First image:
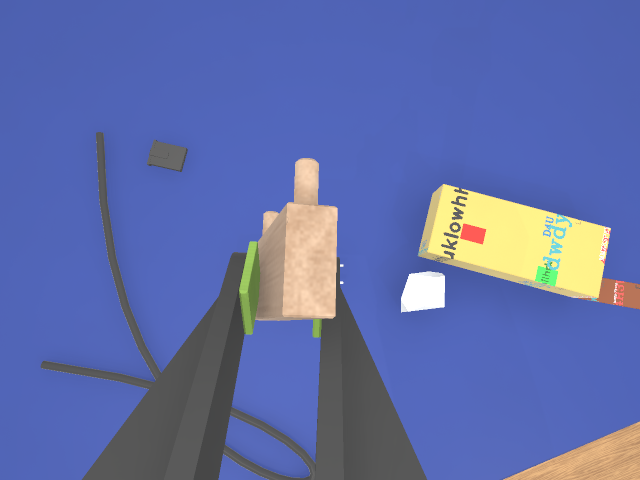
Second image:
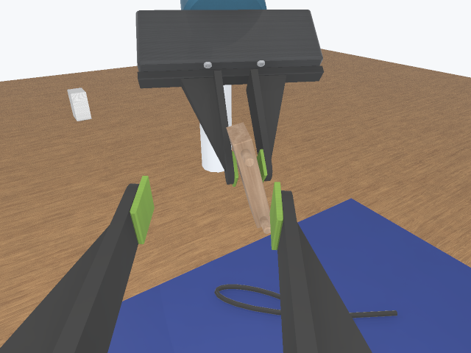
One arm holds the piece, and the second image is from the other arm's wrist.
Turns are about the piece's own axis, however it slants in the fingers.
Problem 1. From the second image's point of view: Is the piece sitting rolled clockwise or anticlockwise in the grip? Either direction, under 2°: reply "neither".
anticlockwise
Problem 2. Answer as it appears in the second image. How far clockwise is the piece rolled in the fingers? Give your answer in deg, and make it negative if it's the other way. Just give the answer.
-15
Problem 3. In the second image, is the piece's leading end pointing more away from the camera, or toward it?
toward
